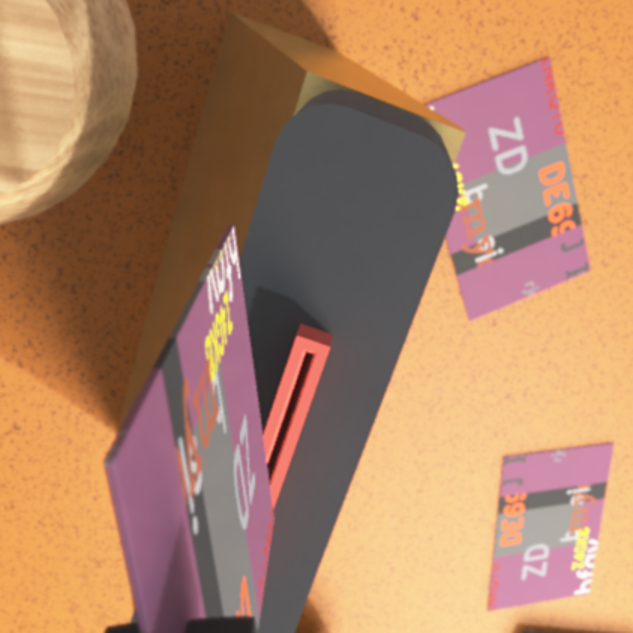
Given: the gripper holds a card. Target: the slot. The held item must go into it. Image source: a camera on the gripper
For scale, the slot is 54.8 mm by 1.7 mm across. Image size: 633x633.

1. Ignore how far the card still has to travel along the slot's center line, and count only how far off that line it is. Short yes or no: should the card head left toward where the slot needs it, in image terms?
No
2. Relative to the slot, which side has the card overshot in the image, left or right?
Left
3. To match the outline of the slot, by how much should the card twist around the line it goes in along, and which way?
Clockwise, 24°.
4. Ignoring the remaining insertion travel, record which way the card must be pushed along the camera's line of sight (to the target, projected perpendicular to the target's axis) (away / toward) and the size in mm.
Away, 26 mm
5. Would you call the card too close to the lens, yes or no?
Yes
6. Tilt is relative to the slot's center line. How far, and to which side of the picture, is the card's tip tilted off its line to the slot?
2° to the left
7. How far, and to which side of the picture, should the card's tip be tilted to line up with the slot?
2° to the right
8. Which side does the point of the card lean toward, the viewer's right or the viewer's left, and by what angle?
The viewer's left, 2°
